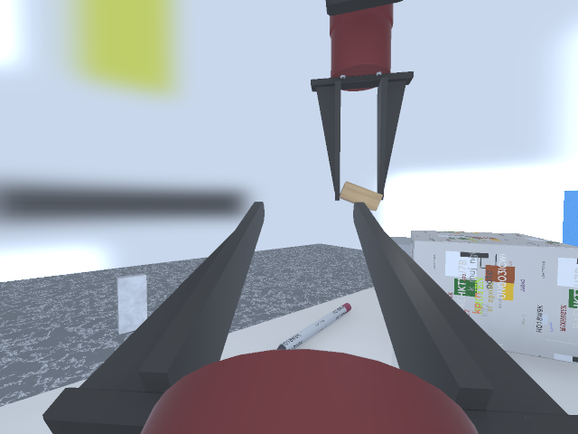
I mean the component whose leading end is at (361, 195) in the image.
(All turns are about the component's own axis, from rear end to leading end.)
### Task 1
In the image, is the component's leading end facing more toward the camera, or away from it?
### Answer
Toward
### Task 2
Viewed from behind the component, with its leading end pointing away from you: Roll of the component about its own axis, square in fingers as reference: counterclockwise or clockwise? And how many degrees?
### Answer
Counterclockwise, 21.7 deg
